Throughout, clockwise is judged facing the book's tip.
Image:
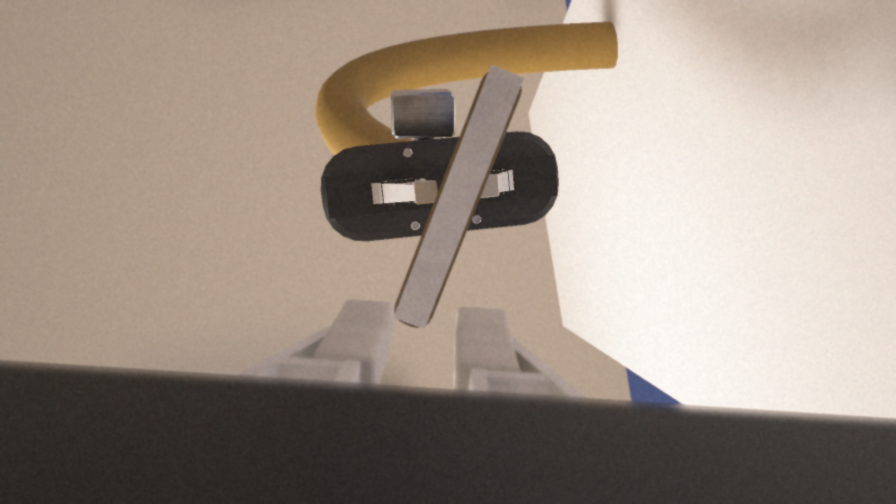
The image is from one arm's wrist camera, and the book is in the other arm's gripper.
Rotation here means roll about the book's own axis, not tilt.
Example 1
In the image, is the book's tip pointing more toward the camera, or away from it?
toward
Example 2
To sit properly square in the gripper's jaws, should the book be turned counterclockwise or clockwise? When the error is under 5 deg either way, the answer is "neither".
counterclockwise
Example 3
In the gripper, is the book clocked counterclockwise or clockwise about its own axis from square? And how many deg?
clockwise, 27 deg
